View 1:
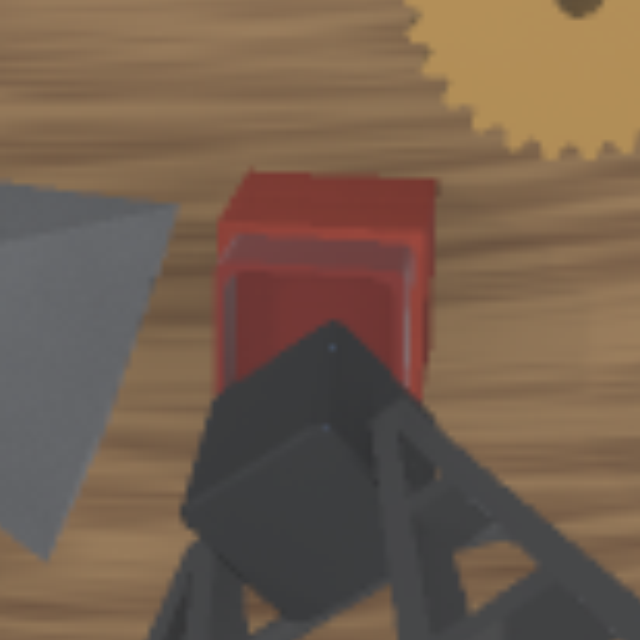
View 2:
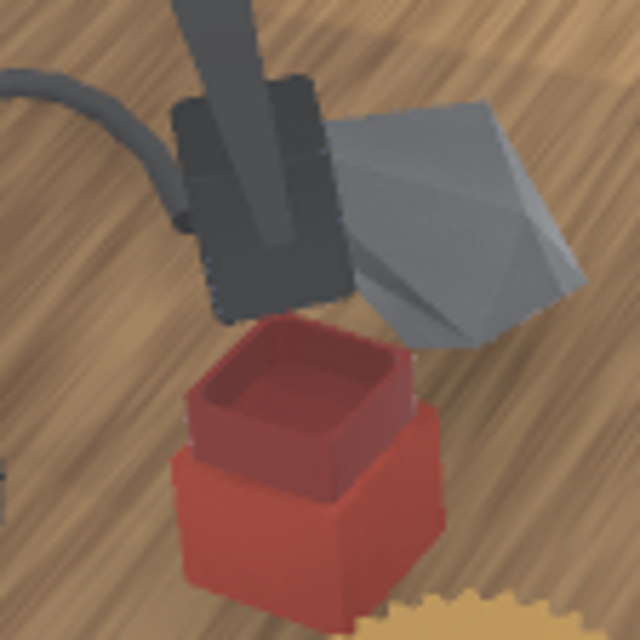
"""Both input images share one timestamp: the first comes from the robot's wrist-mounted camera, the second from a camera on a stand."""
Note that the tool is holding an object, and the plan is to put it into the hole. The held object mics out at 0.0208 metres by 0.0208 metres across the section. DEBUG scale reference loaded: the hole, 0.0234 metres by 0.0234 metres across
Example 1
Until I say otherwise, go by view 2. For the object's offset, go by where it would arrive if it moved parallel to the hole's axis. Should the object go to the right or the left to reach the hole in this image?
The right
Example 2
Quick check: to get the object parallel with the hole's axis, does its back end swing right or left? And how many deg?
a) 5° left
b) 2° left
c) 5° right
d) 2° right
c
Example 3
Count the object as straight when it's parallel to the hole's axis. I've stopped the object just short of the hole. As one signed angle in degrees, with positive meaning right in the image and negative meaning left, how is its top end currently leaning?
-5°
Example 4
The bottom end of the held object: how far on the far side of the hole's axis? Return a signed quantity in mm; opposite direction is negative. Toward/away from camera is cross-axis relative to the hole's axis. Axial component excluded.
-5.6
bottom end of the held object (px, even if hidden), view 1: (324, 414)
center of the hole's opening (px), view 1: (308, 351)
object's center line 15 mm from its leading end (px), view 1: (315, 479)
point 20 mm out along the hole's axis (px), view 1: (285, 414)
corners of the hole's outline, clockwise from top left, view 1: (224, 269), (396, 279), (390, 429), (223, 417)
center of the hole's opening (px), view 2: (298, 376)
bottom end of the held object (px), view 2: (278, 272)
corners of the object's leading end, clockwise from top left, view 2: (205, 248), (335, 219), (354, 297), (220, 326)
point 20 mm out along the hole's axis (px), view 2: (288, 267)
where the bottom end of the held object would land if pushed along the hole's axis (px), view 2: (291, 399)
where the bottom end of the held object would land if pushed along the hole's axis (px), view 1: (347, 340)
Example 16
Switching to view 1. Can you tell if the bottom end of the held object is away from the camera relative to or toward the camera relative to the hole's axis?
toward
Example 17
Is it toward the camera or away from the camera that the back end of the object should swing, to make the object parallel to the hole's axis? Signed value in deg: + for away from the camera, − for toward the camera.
-3
